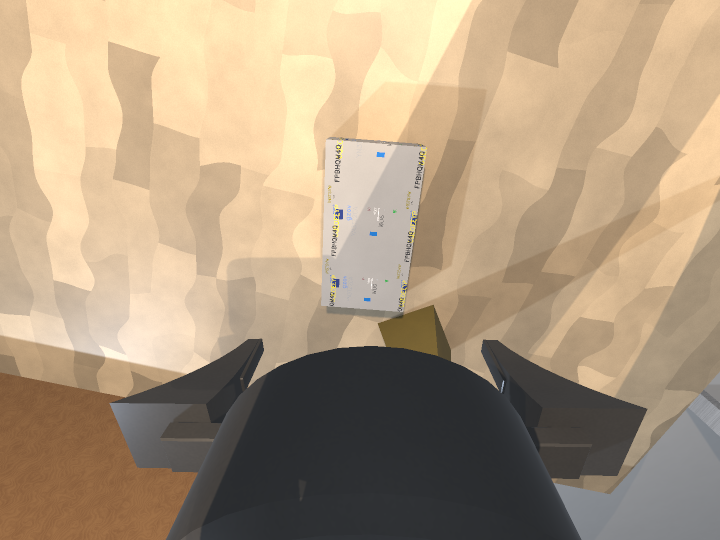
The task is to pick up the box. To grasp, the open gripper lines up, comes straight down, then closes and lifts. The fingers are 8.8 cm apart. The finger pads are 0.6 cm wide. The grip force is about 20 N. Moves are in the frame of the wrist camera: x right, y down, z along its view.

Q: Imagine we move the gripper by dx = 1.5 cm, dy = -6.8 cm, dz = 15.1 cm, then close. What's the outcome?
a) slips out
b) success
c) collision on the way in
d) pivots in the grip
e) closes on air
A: c
